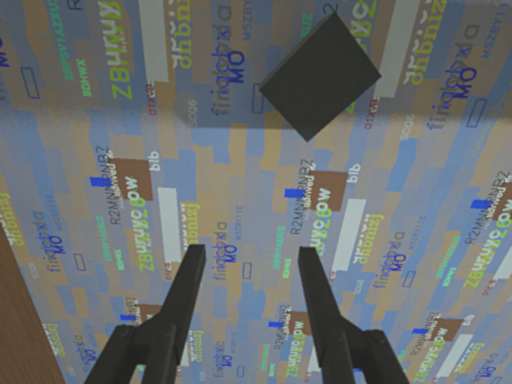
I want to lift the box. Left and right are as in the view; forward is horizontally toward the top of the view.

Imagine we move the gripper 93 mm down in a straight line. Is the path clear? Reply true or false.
true
